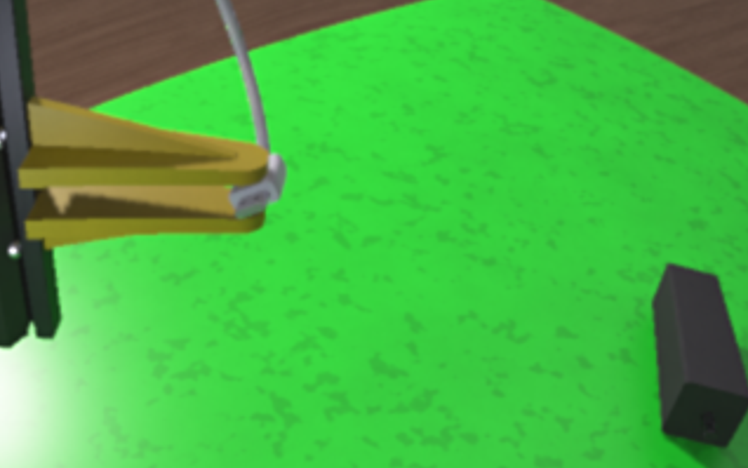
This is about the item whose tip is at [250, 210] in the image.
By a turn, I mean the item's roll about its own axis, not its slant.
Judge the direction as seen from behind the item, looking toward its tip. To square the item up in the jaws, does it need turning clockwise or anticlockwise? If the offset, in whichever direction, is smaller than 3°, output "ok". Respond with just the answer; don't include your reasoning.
anticlockwise
